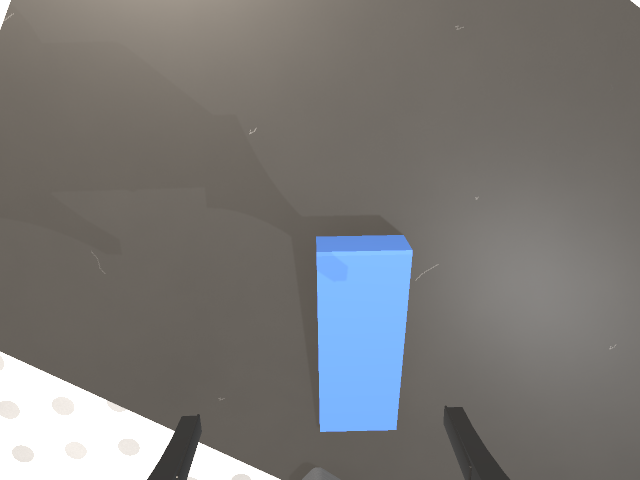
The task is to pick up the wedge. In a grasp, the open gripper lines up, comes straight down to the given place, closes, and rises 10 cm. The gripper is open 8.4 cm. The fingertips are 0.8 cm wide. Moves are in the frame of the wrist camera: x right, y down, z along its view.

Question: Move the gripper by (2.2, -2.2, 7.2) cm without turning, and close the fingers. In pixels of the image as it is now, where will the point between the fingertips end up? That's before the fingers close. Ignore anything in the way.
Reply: (366, 320)

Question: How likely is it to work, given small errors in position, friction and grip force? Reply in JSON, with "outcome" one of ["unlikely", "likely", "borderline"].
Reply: {"outcome": "likely"}
